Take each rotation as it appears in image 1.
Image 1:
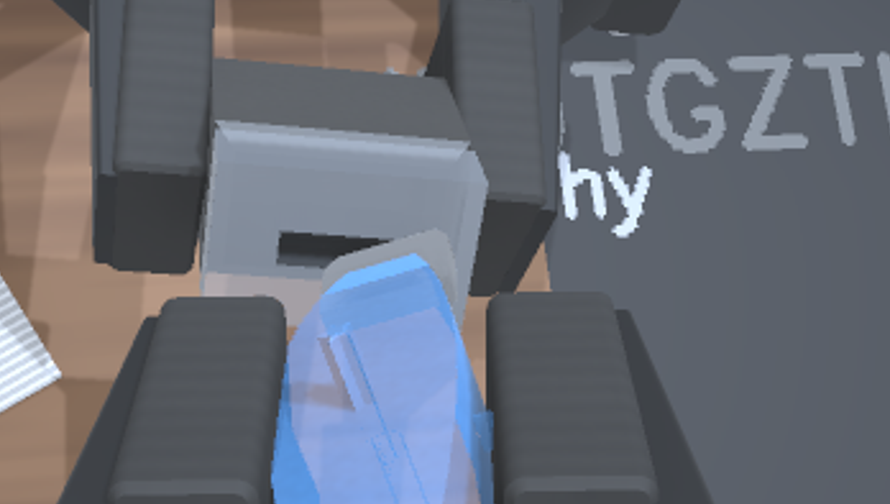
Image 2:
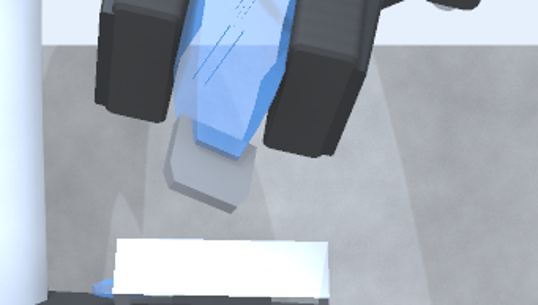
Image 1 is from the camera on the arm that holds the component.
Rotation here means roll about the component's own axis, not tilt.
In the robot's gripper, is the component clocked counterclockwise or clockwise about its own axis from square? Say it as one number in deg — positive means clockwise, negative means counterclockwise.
-17
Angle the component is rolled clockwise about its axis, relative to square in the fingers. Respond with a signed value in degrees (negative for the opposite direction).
-17
